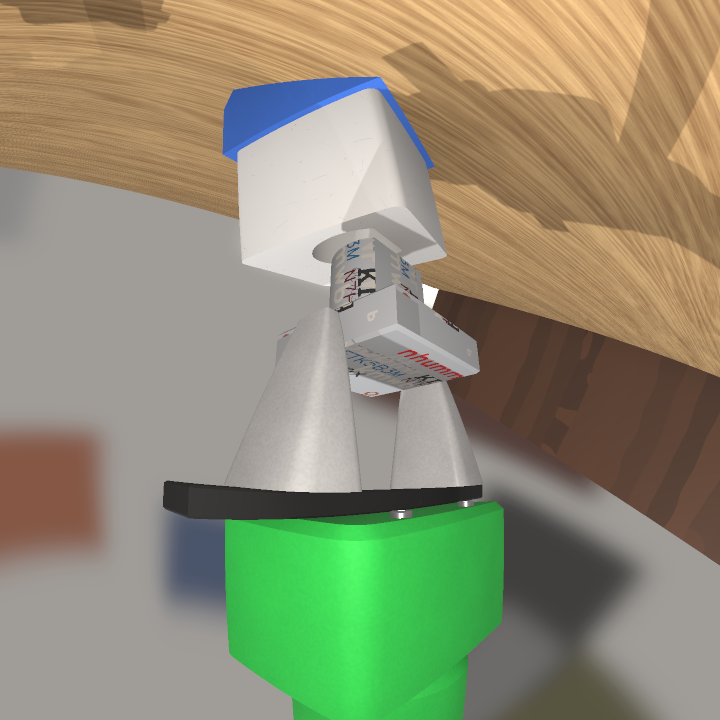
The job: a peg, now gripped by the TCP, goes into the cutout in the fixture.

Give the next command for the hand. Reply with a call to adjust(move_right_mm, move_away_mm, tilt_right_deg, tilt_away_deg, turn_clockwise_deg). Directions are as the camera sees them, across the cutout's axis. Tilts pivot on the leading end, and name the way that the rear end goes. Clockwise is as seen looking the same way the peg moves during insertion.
adjust(-4.7, -3.1, 6, 19, 15)
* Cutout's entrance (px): [361, 248]
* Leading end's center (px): [378, 266]
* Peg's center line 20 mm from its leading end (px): [379, 315]
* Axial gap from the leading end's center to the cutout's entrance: 6.8 mm
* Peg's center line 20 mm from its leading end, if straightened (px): [386, 320]
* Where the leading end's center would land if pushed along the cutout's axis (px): [375, 248]
